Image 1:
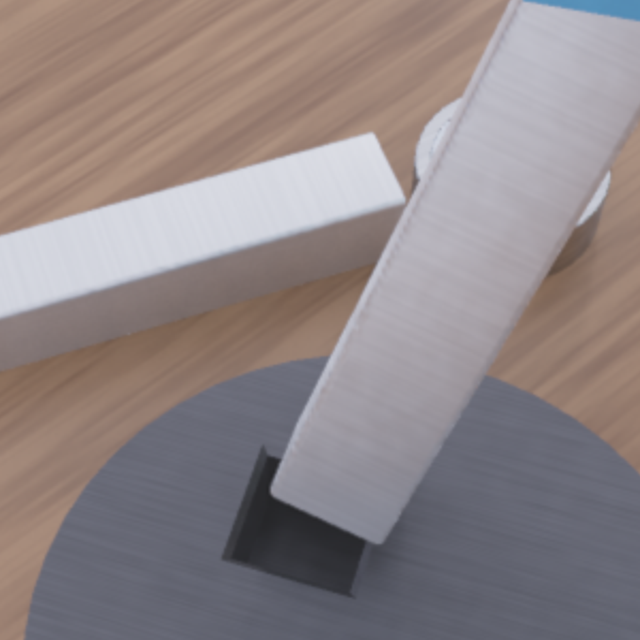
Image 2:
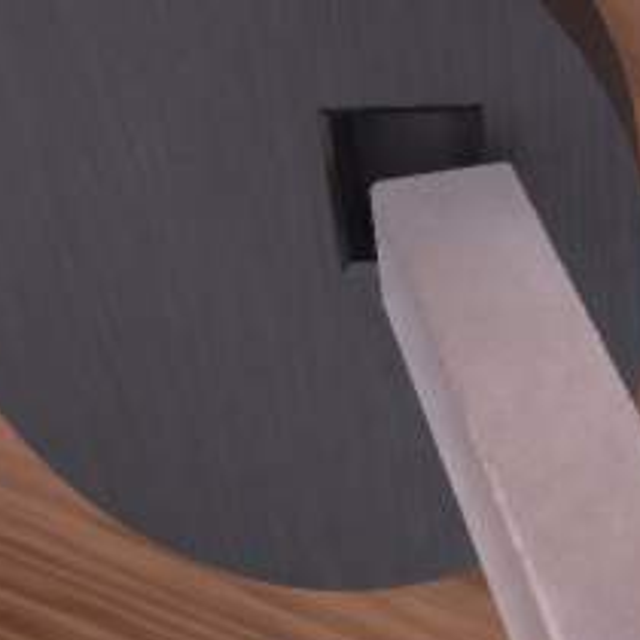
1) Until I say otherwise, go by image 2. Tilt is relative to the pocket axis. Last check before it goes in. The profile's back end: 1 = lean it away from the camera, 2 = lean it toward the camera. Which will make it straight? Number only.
2

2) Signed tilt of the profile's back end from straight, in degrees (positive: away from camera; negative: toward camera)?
+8°

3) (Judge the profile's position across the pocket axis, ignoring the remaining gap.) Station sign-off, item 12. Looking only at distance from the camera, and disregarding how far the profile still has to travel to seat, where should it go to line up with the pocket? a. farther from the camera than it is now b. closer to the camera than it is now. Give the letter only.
b

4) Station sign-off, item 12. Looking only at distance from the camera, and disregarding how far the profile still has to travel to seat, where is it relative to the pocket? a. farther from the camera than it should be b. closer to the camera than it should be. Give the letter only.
a

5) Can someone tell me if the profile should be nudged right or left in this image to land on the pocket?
It should be nudged left.

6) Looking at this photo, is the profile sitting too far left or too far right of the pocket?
It's sitting too far right.

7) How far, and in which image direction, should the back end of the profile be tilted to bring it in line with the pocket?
21° to the left
